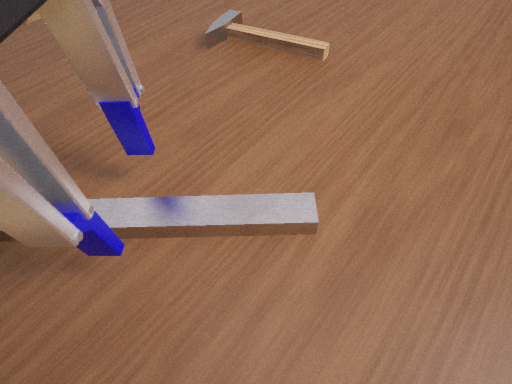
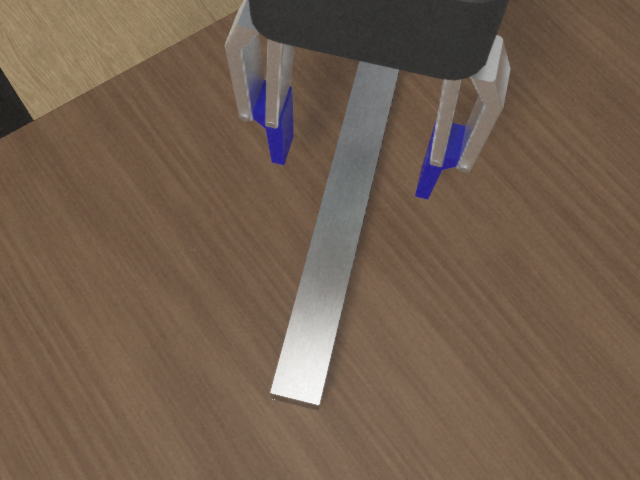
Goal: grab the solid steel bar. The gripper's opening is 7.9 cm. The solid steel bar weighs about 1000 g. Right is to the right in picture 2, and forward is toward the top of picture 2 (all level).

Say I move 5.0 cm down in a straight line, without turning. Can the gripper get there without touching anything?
No
